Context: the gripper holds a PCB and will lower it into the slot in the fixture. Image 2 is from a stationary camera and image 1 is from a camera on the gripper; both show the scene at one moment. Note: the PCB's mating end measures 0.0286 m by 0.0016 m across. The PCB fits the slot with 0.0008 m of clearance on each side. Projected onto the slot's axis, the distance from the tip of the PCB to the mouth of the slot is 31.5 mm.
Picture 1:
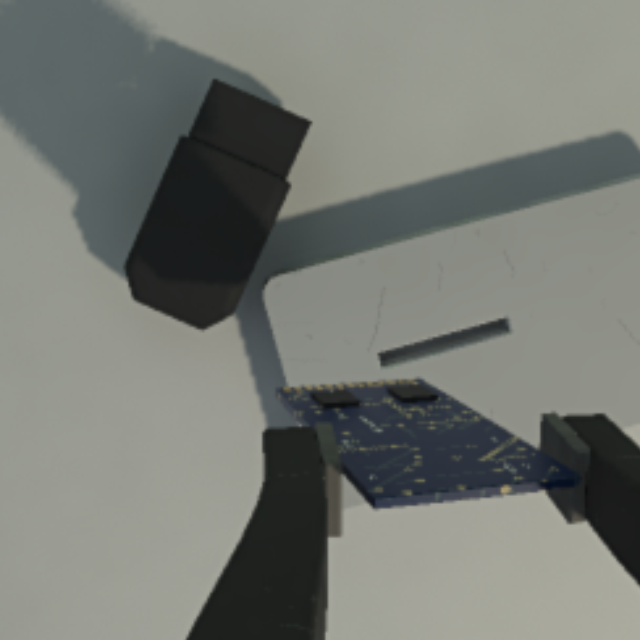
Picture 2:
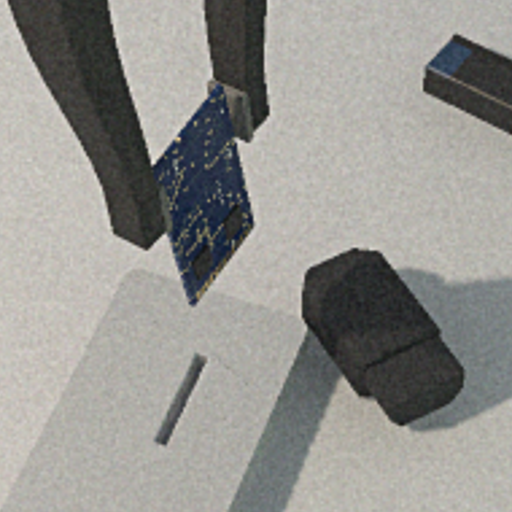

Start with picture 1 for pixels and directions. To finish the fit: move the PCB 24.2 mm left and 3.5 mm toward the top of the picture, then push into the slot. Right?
No. That move goes the wrong way. Swing the PCB's tail end 10° left, pivoting on its leading end. Roll it 14° counterclockwise, as seen from its tail end. Move the PCB 24.2 mm right and 3.5 mm toward the top of the picture. Then guide it straight in.

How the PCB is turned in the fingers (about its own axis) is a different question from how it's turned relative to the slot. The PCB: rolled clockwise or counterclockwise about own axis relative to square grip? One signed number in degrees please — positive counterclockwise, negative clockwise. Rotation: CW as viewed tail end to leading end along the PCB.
0
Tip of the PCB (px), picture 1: (348, 387)
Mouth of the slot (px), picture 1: (444, 342)
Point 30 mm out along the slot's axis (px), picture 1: (472, 367)
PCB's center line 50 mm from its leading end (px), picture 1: (438, 457)
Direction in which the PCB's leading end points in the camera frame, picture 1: [-0.14, -0.18, 0.97]
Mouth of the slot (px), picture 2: (182, 398)
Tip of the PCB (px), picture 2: (222, 265)
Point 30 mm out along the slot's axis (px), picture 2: (176, 335)
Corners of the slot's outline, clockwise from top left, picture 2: (197, 352), (208, 356), (166, 444), (154, 441)
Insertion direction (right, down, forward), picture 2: [0.08, 0.64, 0.77]
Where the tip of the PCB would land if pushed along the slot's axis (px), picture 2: (225, 332)
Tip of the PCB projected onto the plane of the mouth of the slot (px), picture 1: (336, 357)
